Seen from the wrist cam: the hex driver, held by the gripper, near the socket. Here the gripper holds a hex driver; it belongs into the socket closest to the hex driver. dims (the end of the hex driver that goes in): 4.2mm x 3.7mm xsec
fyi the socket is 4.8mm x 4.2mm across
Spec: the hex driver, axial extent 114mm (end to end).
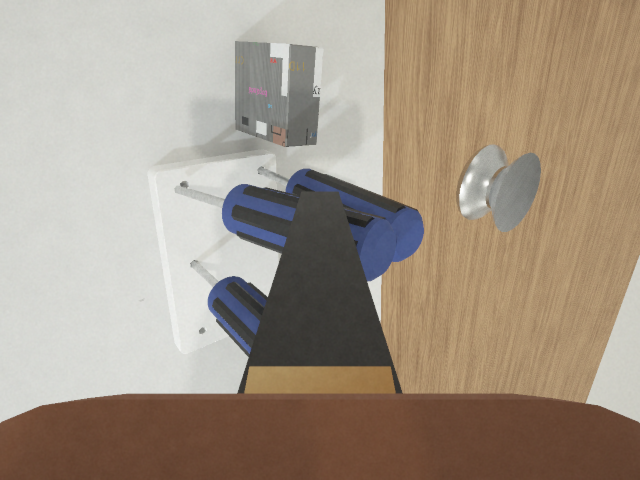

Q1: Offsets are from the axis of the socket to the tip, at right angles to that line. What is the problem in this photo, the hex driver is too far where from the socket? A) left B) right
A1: A
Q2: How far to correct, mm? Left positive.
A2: -6.2 mm
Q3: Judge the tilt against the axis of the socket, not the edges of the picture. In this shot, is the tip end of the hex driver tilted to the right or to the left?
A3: It's tilted to the left.
